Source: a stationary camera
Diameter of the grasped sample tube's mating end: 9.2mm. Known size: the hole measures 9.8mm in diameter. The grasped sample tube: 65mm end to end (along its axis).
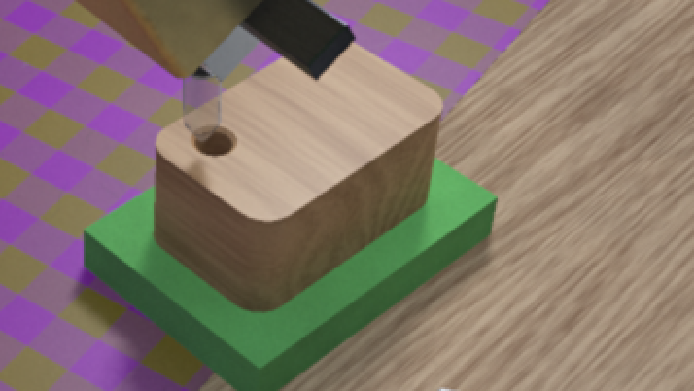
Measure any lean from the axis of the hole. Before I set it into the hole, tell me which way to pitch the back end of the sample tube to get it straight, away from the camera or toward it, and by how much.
Away from the camera by 16°

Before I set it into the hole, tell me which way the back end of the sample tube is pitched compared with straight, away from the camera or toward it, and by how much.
Toward the camera by 16°

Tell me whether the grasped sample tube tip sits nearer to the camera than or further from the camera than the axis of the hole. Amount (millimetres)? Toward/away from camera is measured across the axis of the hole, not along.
nearer, 4.5 mm

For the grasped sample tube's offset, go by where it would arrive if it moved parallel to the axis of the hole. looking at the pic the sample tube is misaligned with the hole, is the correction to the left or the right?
to the right
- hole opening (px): [213, 140]
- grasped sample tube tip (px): [201, 137]
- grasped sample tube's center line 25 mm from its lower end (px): [202, 81]
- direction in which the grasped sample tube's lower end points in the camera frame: [0.11, 0.60, 0.79]
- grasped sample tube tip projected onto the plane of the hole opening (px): [201, 151]
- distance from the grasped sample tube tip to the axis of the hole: 5.4 mm
